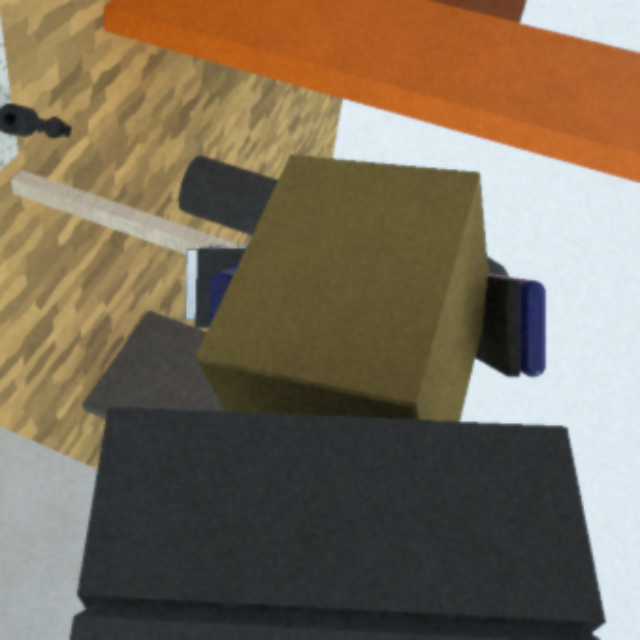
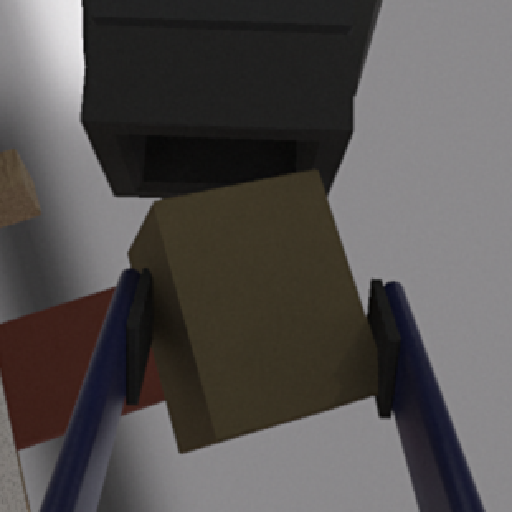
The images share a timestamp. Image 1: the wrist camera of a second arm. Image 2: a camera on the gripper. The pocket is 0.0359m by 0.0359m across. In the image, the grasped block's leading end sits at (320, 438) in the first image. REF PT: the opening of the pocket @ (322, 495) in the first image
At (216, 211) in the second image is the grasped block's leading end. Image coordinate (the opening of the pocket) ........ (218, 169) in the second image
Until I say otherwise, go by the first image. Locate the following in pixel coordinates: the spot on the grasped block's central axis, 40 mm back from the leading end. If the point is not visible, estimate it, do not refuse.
(389, 238)

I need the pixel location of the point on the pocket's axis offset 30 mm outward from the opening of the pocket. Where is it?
(321, 305)

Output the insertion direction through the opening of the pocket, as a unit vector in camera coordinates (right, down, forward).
[-0.05, 0.77, -0.63]

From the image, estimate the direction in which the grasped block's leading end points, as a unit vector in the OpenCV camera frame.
[-0.36, 0.73, -0.59]

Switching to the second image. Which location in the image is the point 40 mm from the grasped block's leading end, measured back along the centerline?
(273, 407)

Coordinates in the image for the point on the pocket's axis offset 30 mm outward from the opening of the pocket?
(212, 308)

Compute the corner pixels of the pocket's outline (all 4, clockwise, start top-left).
(125, 137), (309, 144), (295, 195), (142, 189)

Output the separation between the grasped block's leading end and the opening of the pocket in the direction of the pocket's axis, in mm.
11.7 mm

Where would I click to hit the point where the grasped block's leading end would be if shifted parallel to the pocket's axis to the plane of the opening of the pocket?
(219, 156)

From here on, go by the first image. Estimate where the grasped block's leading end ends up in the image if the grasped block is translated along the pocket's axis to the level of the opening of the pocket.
(320, 516)

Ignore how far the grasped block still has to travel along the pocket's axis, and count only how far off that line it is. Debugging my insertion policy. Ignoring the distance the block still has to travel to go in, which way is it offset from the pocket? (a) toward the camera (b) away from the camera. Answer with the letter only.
b

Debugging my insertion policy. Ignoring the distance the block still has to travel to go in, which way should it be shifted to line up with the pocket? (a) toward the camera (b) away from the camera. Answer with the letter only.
a

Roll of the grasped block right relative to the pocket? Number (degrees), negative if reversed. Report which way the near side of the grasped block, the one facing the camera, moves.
-15

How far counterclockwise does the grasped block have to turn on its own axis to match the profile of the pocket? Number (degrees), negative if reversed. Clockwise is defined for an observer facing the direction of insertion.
15

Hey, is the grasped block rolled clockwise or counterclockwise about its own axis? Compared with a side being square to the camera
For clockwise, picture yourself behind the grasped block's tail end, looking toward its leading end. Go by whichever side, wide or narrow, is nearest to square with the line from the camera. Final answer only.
clockwise

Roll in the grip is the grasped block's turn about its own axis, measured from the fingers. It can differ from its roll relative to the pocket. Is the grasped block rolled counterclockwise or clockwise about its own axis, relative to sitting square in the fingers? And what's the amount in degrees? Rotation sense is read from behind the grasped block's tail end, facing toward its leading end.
clockwise, 15 deg
